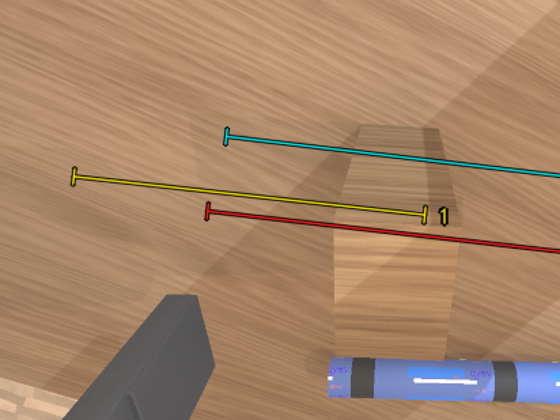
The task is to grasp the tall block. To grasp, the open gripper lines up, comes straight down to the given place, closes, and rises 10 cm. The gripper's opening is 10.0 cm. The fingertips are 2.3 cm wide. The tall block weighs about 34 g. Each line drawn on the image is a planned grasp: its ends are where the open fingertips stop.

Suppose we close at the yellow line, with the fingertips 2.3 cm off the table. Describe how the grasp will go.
A finger hits the tall block on the way in.
